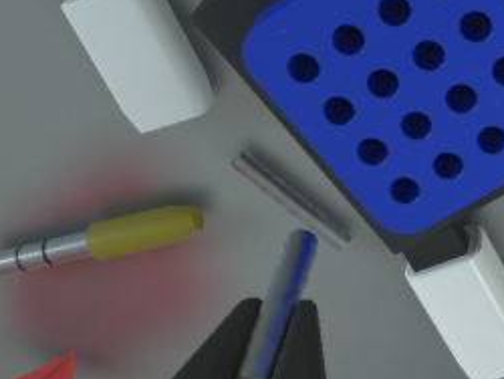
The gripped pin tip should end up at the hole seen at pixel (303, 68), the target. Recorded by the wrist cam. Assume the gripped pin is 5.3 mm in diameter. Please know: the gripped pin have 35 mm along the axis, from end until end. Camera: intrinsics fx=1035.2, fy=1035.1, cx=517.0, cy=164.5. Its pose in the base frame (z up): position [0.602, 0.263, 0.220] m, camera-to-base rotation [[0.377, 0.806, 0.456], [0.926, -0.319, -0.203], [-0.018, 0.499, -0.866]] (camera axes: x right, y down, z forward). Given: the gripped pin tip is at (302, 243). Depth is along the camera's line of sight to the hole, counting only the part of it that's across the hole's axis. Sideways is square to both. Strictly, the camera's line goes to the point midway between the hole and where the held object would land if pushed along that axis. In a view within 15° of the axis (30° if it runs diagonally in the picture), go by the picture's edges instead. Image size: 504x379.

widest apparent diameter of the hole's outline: 33 px
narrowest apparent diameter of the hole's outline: 28 px
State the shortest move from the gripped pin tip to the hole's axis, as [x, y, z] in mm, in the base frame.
[-12.5, -2.5, 0.0]
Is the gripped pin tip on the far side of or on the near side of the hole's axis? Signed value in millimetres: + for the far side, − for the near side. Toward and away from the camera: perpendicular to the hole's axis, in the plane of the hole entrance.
6.7
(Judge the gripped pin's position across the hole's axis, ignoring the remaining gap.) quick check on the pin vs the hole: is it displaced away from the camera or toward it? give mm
away from the camera, 6.7 mm
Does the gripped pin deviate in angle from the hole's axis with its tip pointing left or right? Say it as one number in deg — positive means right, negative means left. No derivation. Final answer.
0
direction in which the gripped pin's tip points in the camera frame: [0.01, -0.48, 0.88]
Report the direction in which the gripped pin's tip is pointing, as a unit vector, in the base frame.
[0.01, -0.02, -1.00]
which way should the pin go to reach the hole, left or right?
left
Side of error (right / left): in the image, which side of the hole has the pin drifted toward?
Right
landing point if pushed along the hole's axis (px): (345, 119)
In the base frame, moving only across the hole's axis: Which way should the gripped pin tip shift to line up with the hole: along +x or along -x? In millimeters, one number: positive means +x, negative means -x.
-12.5
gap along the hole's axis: 42.2 mm
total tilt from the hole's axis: 1°
